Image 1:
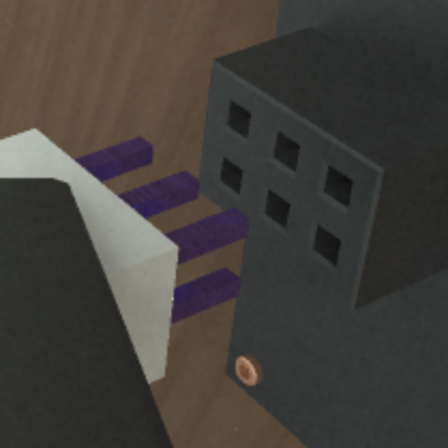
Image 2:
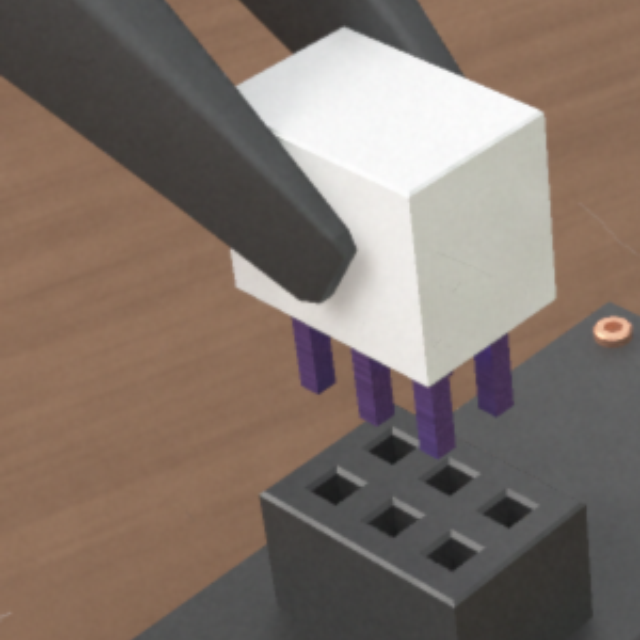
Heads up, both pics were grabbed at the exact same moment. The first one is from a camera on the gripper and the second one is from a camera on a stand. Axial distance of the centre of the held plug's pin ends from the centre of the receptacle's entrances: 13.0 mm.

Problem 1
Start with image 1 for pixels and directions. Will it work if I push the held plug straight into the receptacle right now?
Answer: Yes. It's lined up and straight, so push it straight in.

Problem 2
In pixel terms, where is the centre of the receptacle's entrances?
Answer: [278, 182]

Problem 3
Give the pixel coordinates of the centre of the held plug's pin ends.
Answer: [188, 213]

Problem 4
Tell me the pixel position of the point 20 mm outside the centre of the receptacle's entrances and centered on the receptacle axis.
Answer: [136, 236]

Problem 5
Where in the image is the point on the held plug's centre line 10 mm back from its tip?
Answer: [114, 242]

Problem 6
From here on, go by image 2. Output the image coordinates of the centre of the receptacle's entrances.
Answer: [421, 496]

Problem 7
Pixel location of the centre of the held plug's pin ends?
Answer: [406, 395]

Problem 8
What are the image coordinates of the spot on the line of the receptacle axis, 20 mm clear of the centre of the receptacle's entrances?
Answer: [403, 334]

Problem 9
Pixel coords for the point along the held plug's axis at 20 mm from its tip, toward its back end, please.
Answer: [387, 222]

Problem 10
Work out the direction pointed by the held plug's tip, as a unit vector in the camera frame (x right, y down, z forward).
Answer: [0.02, 0.80, 0.60]

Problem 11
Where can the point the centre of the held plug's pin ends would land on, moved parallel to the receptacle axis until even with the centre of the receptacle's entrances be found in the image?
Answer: [418, 498]

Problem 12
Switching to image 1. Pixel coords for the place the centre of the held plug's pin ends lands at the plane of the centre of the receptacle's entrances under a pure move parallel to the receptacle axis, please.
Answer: [278, 178]

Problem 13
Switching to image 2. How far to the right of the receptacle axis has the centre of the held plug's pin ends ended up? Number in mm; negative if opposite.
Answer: -0.3
